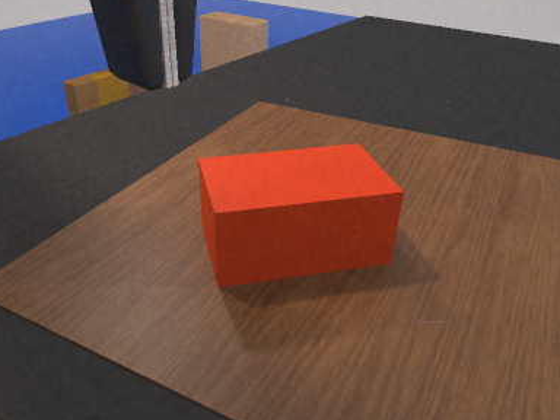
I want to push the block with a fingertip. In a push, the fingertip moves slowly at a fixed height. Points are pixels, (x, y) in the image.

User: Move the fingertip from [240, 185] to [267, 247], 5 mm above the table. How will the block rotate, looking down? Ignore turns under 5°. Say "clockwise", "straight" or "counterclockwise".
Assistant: counterclockwise
